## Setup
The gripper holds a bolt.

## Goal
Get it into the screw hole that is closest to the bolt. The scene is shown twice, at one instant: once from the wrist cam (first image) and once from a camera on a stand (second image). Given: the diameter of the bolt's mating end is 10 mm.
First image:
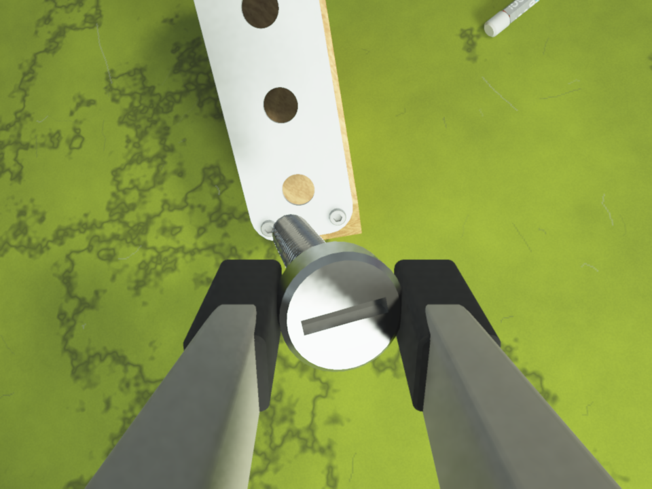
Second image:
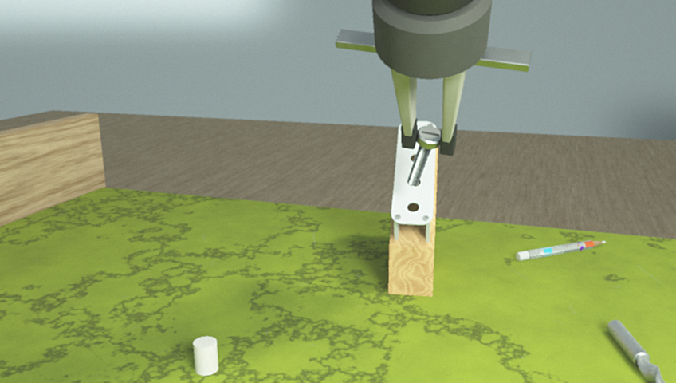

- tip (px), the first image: (290, 232)
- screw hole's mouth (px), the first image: (298, 190)
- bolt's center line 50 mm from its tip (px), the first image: (338, 306)
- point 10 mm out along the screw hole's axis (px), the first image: (296, 199)
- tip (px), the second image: (412, 182)
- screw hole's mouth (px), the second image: (413, 207)
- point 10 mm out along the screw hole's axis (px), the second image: (413, 200)
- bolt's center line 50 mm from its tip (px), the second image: (429, 137)
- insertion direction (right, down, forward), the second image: [0.10, 0.60, 0.80]
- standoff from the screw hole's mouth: 35.2 mm
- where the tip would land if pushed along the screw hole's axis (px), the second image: (413, 207)
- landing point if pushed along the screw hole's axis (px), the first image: (298, 192)
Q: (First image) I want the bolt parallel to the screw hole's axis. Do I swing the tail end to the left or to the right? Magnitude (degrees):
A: left, 11 deg
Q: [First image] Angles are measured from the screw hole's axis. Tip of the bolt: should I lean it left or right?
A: Right.
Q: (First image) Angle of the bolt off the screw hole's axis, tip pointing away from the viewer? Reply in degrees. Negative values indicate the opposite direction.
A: 11
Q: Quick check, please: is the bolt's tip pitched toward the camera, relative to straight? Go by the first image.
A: No
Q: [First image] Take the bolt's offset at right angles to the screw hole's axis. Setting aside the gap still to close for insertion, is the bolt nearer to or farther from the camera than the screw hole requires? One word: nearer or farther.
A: farther
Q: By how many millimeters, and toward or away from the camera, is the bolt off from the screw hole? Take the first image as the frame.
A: 0.7 mm away from the camera.
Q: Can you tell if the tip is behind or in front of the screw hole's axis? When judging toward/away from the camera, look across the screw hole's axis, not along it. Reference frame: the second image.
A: in front
